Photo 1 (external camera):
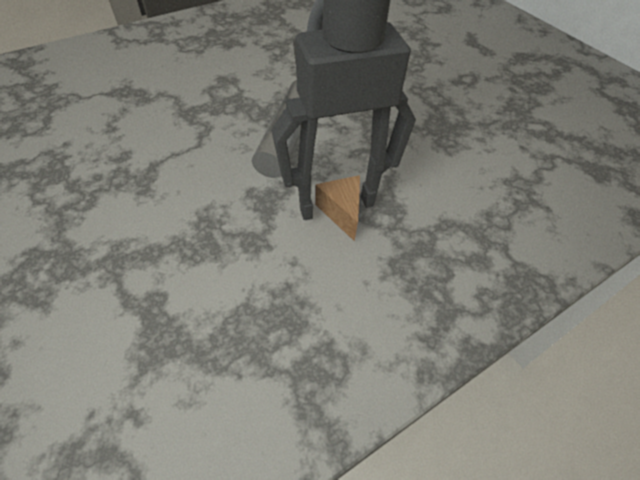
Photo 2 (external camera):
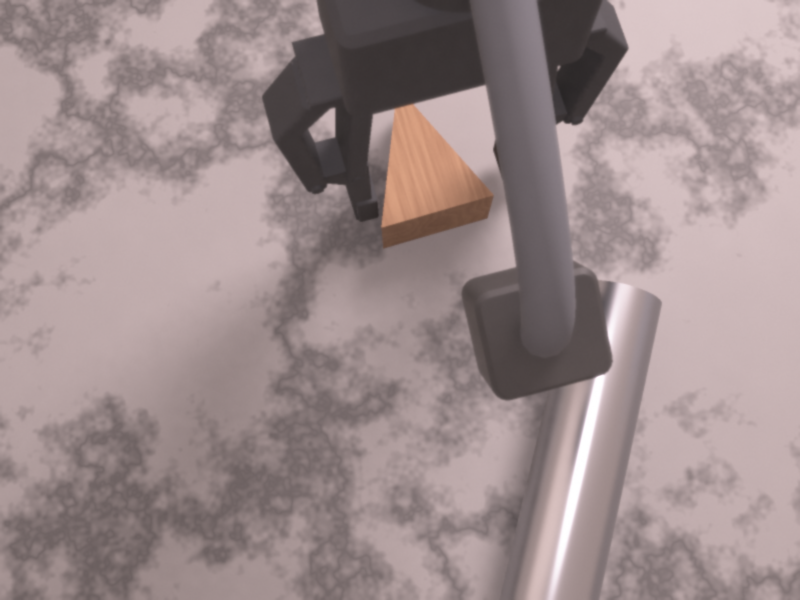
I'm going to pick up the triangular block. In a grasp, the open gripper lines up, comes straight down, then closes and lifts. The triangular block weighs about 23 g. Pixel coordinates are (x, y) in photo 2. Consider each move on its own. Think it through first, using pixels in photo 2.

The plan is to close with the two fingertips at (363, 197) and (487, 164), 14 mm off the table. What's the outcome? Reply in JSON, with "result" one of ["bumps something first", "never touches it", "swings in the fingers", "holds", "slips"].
Way in: clear.
The fingers overlap it by 16 mm from their tips.
Width at the pads: 36 mm
Once gripped, the pads press on it about 25° from head-on.
Weight: about 23 g
Center of mass: (423, 181), 0 mm horizontally from the middle of where it's gripped
The pads can hold that.
Answer: {"result": "holds"}

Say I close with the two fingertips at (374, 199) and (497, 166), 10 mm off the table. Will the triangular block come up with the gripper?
Way in: clear.
The fingers overlap it by 20 mm from their tips.
Width at the pads: 36 mm
Once gripped, the pads press on it about 25° from head-on.
Weight: about 23 g
Center of mass: (423, 181), 0 mm horizontally from the middle of where it's gripped
The pads can hold that.
Answer: Yes

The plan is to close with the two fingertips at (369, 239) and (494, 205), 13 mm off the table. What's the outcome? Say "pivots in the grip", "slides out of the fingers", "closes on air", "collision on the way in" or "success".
Way in: clear.
The fingers overlap it by 17 mm from their tips.
Width at the pads: 46 mm
Once gripped, the pads press on it head-on.
Weight: about 23 g
Center of mass: (423, 181), 17 mm horizontally from the middle of where it's gripped
The pads can hold that.
Answer: success
